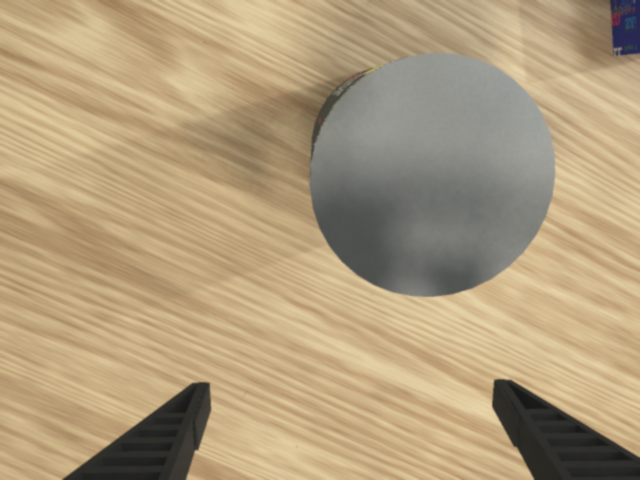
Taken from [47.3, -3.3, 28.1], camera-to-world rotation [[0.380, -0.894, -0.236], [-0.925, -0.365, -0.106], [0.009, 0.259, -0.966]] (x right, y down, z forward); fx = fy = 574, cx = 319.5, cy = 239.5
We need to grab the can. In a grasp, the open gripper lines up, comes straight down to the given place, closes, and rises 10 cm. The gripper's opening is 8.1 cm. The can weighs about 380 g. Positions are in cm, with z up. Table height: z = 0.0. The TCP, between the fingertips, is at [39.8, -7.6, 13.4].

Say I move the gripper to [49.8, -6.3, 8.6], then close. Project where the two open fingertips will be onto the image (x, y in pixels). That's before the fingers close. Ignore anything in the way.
[302, 49] and [552, 47]

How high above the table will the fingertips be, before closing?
8.6 cm

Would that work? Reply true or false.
false

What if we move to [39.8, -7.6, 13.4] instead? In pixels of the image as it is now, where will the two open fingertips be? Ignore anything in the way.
[211, 393] and [494, 390]

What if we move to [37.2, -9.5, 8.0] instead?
[259, 395] and [467, 393]

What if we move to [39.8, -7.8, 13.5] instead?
[216, 401] and [500, 398]

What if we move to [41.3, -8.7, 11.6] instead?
[272, 338] and [531, 335]

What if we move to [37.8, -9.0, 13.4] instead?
[234, 466] and [506, 463]

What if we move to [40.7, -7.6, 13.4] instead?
[222, 367] and [507, 365]
